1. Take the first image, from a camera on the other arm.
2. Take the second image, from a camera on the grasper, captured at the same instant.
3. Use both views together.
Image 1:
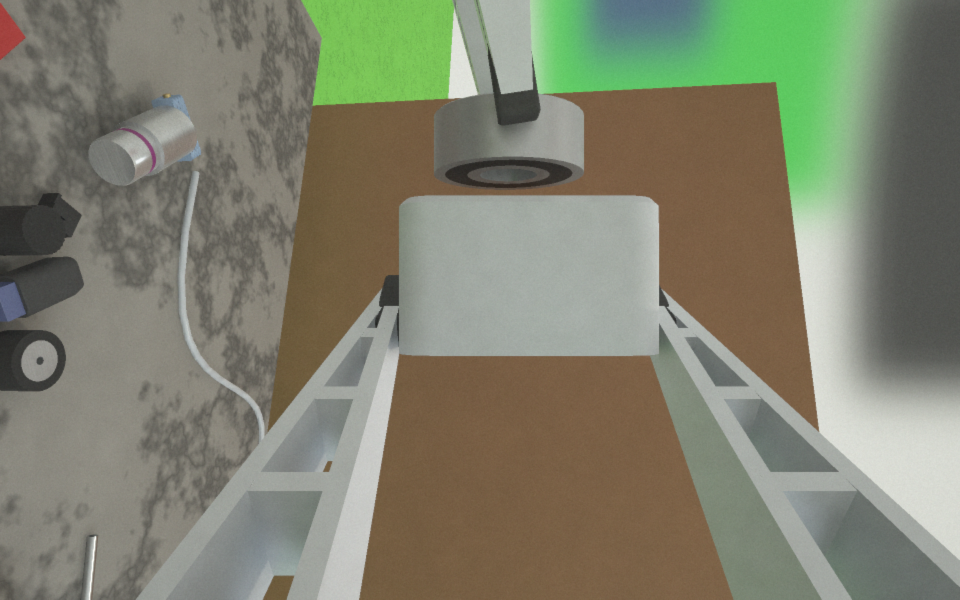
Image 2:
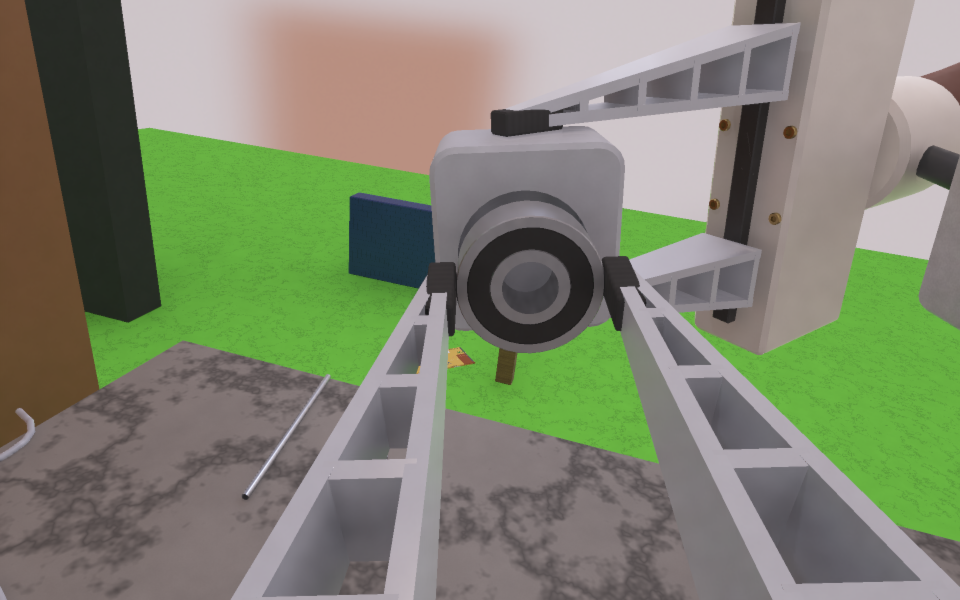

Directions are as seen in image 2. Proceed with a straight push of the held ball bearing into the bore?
Yes. It's lined up and straight, so push it straight in.
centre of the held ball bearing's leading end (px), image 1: [508, 175]
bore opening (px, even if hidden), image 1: [508, 215]
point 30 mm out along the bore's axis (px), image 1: [507, 95]
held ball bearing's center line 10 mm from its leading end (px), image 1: [508, 135]
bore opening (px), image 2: [523, 255]
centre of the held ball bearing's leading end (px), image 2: [526, 267]
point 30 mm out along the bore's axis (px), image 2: [532, 298]
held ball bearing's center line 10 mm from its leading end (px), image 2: [529, 282]
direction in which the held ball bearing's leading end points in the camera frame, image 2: [0.00, -0.41, 0.91]
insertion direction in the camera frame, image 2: [0.00, -0.41, 0.91]
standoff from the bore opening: 10.0 mm
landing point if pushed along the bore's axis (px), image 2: [523, 255]
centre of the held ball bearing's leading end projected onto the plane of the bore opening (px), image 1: [508, 215]
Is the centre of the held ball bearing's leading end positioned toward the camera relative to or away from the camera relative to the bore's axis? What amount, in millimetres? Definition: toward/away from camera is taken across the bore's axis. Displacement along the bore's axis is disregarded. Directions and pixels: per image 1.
away, 0.1 mm
